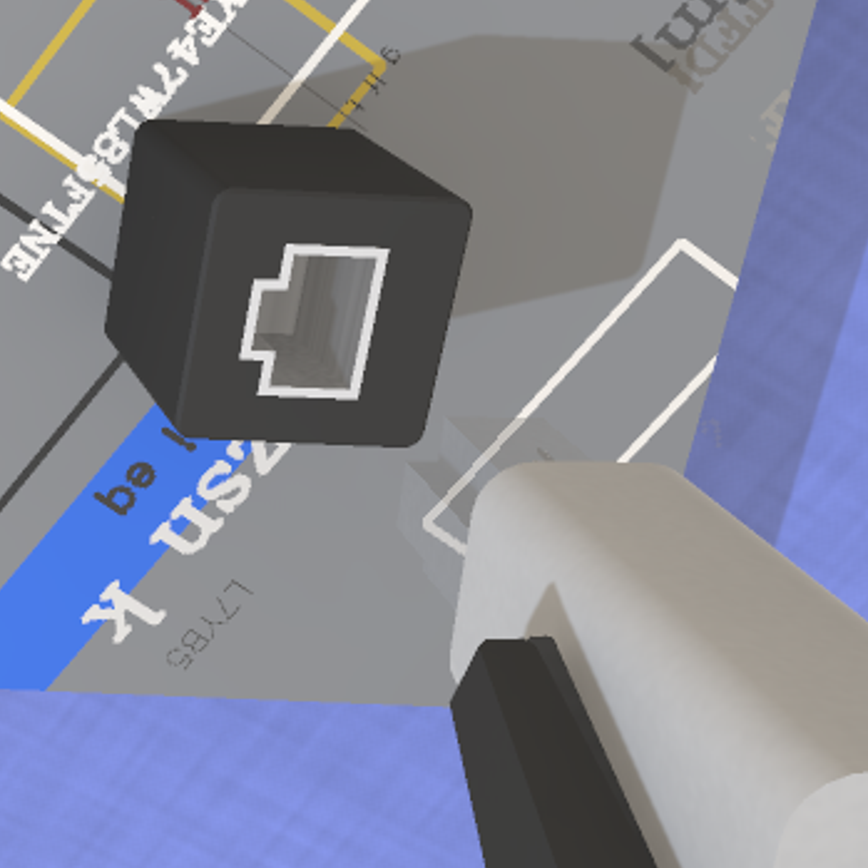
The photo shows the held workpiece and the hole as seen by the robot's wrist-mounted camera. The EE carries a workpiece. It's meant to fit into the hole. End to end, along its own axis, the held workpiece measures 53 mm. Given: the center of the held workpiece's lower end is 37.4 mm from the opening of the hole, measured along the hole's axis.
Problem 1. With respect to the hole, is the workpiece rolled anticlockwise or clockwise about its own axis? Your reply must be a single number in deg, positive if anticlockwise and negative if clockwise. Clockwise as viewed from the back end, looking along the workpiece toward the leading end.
3
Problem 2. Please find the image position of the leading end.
(479, 493)
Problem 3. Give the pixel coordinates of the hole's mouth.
(322, 322)
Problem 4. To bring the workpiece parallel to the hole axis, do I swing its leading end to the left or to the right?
left
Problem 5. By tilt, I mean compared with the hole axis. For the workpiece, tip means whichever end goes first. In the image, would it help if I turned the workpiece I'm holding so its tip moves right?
No
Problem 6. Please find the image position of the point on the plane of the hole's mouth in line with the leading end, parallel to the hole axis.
(300, 321)
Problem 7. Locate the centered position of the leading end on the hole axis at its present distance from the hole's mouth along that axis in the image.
(506, 495)
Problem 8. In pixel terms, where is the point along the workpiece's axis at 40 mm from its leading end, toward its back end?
(764, 783)
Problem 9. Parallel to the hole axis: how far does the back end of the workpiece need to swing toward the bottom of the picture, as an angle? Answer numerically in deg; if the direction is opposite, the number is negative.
2
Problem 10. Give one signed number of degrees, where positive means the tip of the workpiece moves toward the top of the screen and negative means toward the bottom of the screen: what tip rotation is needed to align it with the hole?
2
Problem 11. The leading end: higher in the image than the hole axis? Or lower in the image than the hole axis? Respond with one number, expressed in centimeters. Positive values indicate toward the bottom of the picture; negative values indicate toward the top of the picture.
0.0
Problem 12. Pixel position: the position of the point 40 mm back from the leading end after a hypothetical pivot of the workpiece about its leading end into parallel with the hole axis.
(808, 808)
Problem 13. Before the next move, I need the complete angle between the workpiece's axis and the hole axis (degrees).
4°
